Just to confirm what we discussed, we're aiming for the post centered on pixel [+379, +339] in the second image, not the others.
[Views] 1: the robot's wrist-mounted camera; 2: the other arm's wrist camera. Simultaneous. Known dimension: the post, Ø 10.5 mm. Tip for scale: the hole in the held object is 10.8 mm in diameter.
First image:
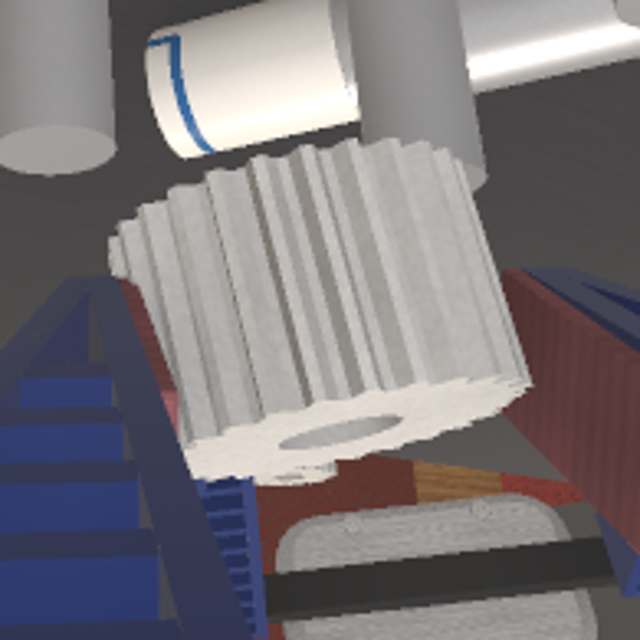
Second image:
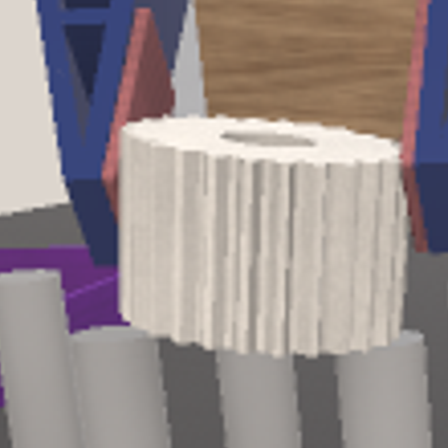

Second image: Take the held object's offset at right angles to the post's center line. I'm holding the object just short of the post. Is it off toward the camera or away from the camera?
It's off away from the camera.

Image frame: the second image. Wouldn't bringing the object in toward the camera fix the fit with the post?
Yes

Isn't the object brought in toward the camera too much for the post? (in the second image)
No

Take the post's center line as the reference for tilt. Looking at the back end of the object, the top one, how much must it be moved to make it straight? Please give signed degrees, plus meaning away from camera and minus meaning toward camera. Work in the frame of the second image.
+1.8°

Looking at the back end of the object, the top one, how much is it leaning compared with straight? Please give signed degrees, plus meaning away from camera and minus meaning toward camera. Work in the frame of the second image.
-1.8°

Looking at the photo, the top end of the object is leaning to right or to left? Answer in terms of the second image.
right

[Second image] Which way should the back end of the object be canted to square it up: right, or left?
It should be canted left.

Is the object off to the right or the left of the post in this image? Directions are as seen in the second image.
The left
